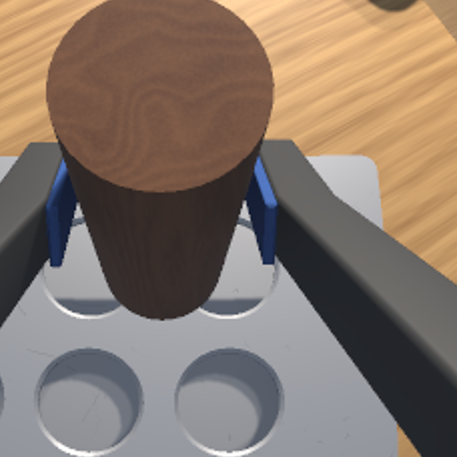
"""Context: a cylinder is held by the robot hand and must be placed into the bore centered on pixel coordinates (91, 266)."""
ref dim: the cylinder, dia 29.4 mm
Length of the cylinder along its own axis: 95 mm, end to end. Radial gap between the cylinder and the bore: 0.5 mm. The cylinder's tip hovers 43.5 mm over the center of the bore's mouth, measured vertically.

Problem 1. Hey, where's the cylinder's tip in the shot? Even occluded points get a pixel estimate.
[162, 261]

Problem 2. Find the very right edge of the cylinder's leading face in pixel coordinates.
[221, 261]

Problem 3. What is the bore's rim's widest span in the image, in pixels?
98 px

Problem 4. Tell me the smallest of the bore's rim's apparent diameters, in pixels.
94 px

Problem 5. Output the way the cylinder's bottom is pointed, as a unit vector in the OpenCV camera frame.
[0.00, 0.39, 0.92]

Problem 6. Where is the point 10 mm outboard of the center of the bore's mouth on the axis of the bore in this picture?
[88, 258]

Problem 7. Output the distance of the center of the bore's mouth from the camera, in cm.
23.1 cm

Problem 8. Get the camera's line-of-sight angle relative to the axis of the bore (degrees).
14°

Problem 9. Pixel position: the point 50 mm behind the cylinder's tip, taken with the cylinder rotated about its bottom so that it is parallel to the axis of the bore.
[161, 197]

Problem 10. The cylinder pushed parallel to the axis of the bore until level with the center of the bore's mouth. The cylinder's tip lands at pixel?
[162, 295]

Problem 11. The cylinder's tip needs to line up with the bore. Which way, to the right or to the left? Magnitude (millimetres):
left, 22 mm

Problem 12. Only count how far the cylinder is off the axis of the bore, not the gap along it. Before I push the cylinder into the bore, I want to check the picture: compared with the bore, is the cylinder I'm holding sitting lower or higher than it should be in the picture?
lower

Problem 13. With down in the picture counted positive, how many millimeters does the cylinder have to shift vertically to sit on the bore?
-9 mm
